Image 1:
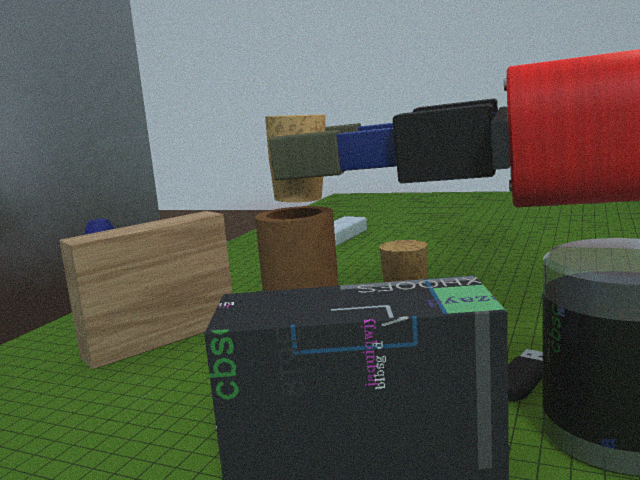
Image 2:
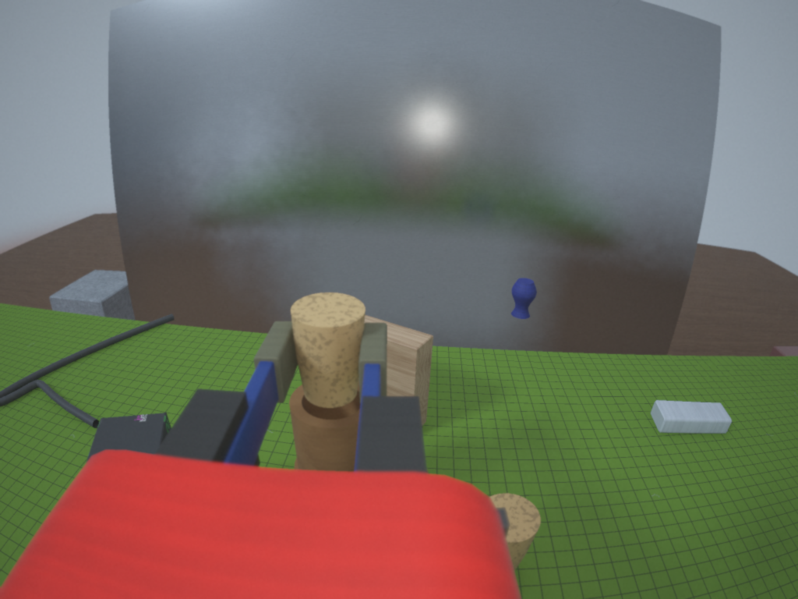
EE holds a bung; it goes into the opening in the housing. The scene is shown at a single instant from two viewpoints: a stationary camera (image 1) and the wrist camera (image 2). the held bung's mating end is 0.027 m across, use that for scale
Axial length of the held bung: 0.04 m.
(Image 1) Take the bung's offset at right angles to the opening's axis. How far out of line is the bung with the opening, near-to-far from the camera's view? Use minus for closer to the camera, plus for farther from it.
-1.1 mm
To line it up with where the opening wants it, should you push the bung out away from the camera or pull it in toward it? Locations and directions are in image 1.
Push out
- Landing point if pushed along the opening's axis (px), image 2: (331, 404)
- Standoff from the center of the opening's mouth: 7.4 mm
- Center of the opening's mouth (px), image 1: (294, 213)
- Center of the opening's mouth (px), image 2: (332, 400)
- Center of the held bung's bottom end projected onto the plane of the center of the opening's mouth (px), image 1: (299, 213)
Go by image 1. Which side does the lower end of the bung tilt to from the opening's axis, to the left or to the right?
Left
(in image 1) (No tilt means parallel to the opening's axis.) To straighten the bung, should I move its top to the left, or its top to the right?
Top to the left
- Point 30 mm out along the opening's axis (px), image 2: (329, 341)
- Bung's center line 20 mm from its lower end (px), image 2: (329, 351)
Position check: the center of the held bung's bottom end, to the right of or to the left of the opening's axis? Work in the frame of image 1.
Right
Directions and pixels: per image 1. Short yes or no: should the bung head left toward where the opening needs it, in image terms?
Yes
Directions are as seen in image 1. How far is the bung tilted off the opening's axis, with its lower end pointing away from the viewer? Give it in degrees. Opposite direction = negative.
0
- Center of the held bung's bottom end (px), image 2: (330, 390)
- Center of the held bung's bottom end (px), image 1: (298, 198)
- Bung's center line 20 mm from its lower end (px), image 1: (296, 157)
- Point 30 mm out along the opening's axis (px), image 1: (288, 152)
